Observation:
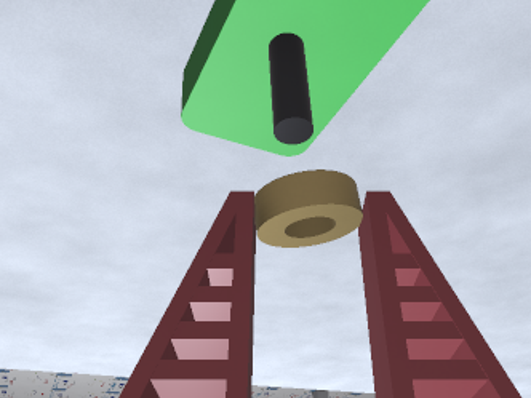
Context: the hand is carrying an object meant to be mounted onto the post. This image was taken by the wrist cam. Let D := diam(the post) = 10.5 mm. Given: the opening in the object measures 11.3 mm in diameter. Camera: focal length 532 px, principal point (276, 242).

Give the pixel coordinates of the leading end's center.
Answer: (304, 195)

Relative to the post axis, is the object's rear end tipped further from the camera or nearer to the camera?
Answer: further

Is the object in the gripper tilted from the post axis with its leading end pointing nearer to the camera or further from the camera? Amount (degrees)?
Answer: nearer, 9°

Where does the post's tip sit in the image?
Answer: (293, 131)

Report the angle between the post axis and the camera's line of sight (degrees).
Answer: 49°

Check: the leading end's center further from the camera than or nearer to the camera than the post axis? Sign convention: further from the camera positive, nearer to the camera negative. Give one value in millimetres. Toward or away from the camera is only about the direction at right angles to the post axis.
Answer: -9.8

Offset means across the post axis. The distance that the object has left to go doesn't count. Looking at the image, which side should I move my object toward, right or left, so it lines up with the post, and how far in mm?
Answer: Left, 1.2 mm

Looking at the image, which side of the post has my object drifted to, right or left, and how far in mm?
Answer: Right, 1.2 mm

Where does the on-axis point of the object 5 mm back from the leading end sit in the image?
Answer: (308, 215)

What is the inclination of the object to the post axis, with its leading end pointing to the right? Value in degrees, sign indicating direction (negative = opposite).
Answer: -4

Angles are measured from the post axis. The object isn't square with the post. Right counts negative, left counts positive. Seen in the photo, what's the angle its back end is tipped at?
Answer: -4°

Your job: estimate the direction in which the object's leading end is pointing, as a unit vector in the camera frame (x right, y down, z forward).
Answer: [-0.14, -0.93, 0.35]

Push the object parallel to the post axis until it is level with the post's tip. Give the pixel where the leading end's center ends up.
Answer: (295, 104)

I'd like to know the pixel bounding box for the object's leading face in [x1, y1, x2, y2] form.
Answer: [252, 169, 356, 217]

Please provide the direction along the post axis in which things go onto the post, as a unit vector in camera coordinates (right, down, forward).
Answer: [-0.05, -0.87, 0.50]

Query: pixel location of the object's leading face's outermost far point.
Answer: (305, 215)

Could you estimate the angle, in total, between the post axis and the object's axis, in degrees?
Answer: 10°
